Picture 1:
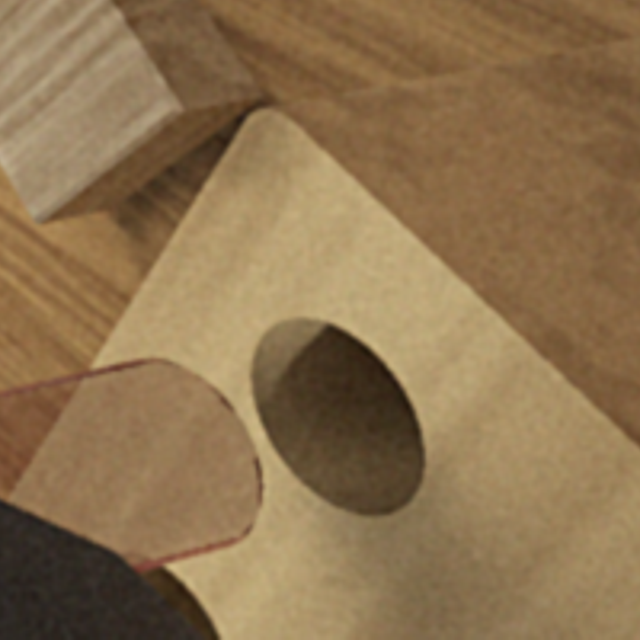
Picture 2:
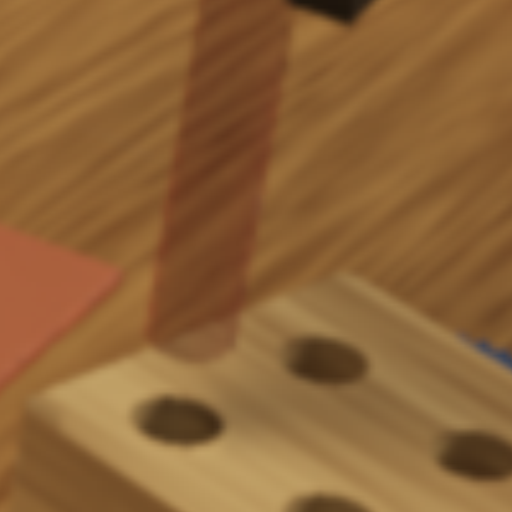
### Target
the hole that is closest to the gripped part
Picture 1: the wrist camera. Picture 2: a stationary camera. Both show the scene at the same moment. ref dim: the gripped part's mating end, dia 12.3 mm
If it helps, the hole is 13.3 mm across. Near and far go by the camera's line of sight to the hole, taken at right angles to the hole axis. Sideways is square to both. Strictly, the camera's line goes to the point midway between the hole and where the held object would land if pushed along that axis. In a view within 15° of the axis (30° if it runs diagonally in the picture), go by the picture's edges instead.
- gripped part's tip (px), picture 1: (191, 449)
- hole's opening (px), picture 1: (333, 415)
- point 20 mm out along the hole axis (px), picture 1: (102, 472)
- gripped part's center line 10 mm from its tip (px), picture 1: (71, 478)
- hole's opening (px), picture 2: (176, 421)
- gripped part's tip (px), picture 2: (189, 341)
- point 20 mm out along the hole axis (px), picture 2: (198, 295)
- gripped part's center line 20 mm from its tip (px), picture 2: (211, 212)
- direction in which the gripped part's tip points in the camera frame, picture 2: [-0.07, 0.77, 0.63]
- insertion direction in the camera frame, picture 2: [-0.07, 0.77, 0.63]
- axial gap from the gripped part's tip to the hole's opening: 12.7 mm
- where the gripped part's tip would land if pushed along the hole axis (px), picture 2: (175, 420)
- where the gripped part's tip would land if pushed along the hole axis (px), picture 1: (334, 413)

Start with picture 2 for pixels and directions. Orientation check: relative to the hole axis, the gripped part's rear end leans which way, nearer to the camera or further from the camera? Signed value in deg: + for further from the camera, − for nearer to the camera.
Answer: 0.0

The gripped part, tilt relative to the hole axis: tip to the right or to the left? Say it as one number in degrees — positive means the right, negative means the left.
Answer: 0.0
